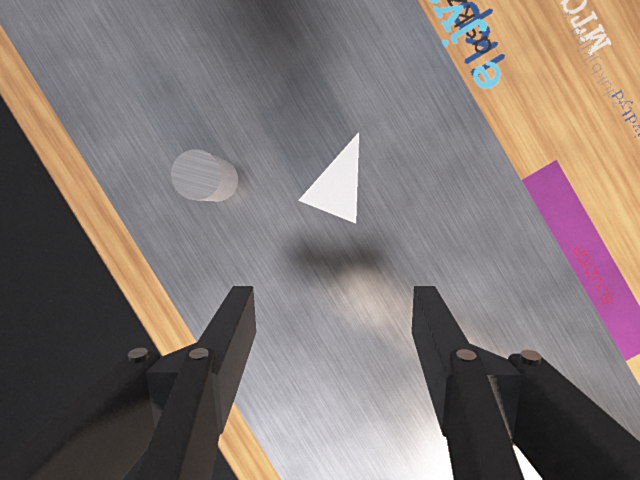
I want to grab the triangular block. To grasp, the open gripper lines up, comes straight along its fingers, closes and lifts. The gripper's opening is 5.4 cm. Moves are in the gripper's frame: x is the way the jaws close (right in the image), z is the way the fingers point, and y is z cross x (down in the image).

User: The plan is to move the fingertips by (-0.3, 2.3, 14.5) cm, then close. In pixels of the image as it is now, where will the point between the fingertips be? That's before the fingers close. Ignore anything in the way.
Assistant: (330, 238)

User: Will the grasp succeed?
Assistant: No

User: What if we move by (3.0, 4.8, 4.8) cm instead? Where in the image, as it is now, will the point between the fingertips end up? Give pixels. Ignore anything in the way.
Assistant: (397, 354)

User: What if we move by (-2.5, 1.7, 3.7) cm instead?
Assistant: (276, 305)

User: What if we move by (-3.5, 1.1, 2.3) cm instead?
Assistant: (245, 307)

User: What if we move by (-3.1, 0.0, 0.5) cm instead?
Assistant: (245, 303)

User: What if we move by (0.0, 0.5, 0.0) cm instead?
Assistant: (333, 323)

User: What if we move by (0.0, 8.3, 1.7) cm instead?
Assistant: (335, 463)

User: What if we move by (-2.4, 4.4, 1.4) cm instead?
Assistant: (275, 391)

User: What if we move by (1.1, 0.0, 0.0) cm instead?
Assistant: (366, 310)
